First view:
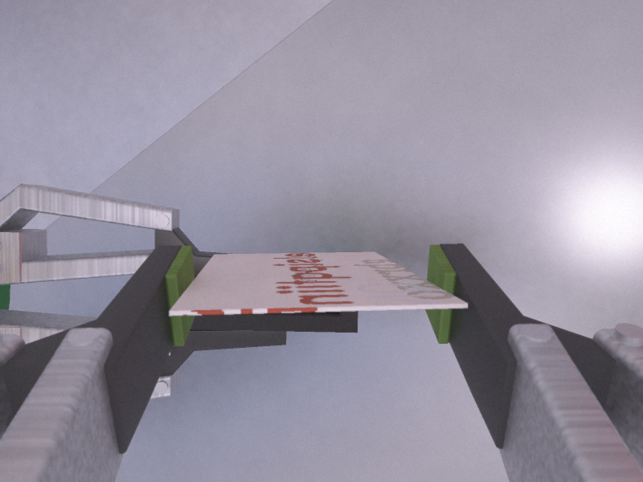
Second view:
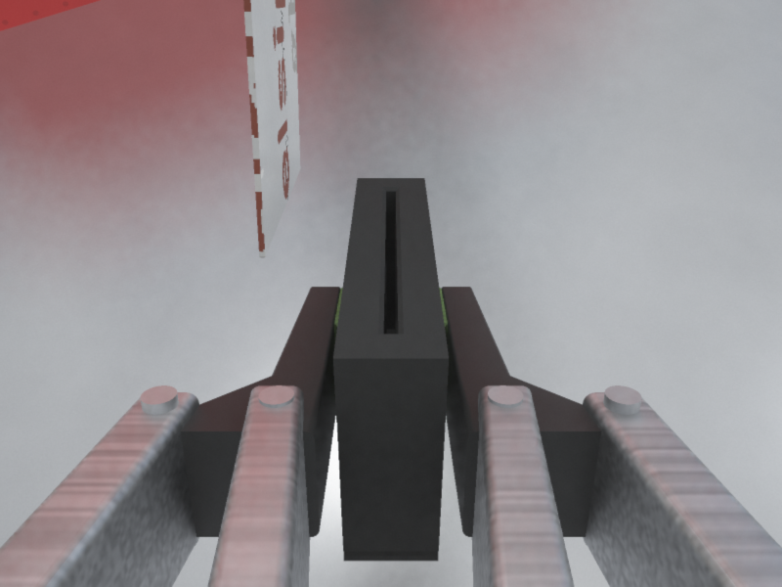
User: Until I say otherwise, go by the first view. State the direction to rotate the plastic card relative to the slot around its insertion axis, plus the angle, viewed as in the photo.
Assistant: clockwise, 2°

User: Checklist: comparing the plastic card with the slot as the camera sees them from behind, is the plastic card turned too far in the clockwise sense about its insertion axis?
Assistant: No

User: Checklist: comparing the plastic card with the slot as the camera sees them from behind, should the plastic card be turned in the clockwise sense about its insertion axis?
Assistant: Yes

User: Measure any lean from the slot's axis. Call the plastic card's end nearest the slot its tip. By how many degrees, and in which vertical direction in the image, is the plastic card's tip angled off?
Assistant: 2° up

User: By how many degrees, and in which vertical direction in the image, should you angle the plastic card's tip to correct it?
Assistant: 2° down

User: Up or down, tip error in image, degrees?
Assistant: Up 2°

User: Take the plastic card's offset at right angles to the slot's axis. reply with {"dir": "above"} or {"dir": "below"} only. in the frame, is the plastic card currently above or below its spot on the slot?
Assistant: {"dir": "above"}

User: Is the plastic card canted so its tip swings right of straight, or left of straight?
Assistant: Left

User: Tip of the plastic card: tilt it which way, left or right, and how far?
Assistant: 5° to the right

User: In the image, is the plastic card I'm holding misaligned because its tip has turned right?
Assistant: No

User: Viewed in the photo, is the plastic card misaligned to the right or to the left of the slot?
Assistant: Right

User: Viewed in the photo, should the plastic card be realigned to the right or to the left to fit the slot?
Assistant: Left

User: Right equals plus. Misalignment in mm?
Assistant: 12 mm
